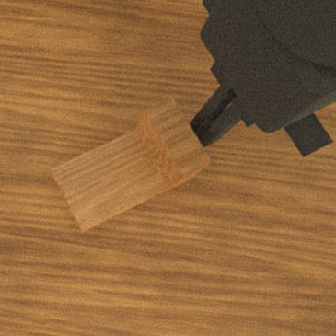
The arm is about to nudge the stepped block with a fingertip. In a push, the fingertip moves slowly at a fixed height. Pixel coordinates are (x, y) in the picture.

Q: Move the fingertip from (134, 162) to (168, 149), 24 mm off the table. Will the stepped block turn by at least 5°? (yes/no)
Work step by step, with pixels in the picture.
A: In the picture, it goes mostly right.
The center of mass is at (142, 161).
The push's line passes through the center of mass.
Pushing right, through the center of mass, slides it with almost no turn.
Answer: no
